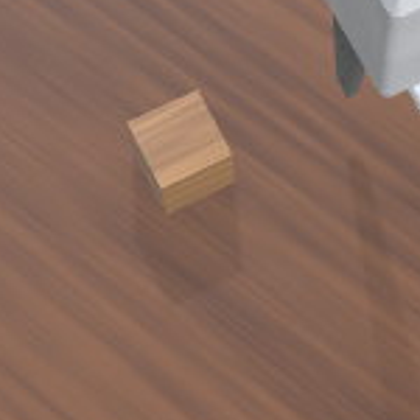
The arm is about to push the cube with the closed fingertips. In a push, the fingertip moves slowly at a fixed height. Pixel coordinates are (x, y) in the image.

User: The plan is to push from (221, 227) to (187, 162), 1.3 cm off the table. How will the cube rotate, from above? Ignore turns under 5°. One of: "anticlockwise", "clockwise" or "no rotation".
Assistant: no rotation
